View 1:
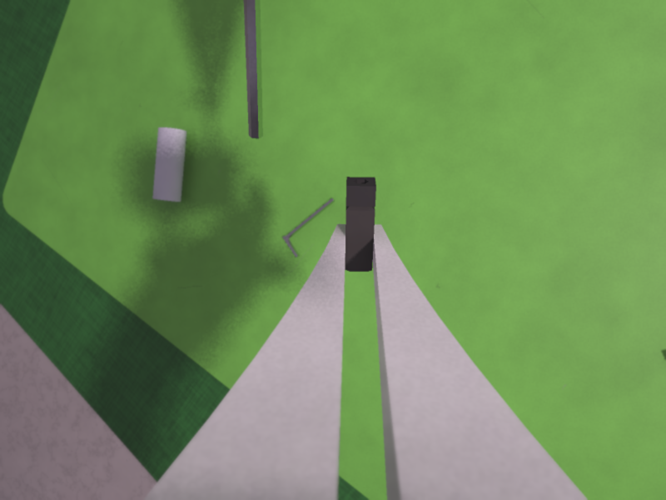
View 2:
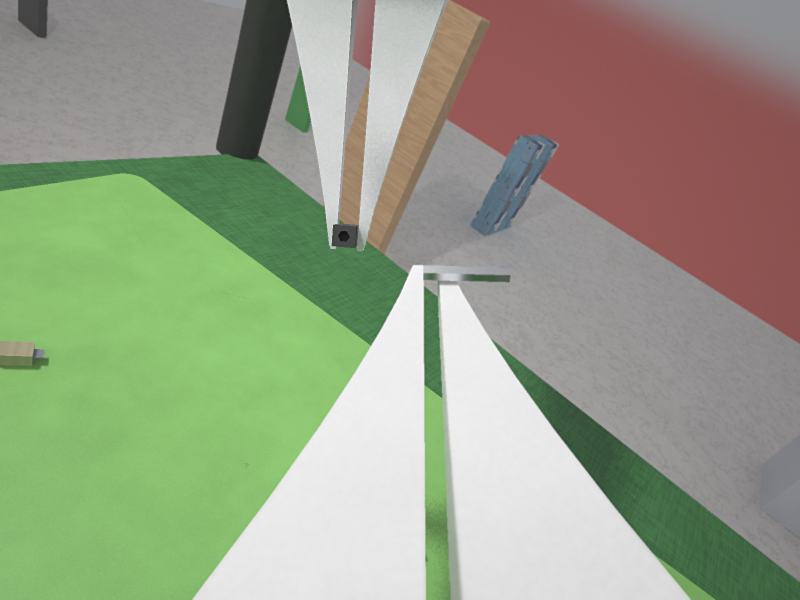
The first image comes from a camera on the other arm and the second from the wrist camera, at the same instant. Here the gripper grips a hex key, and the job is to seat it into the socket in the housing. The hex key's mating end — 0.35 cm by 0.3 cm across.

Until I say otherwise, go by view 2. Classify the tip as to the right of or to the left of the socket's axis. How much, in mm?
25.2 mm right
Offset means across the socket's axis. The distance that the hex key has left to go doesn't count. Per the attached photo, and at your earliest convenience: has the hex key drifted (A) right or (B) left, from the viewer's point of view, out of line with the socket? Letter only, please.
A
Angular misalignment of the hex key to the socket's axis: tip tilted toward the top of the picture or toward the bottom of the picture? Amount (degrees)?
3.3 degrees down
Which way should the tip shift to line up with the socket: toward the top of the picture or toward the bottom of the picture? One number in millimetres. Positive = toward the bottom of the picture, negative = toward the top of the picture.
-7.8
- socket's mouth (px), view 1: [361, 181]
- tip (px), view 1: [255, 136]
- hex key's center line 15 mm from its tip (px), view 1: [253, 71]
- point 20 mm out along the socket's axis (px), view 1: [363, 94]
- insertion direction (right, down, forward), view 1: [0.00, 0.88, 0.47]
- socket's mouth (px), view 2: [343, 236]
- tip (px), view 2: [428, 264]
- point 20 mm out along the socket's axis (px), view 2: [337, 239]
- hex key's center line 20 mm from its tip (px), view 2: [429, 267]
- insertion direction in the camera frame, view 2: [-0.02, -0.16, 0.99]
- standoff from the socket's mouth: 9.1 mm
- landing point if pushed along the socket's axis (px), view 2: [426, 261]
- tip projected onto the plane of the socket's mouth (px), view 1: [258, 172]
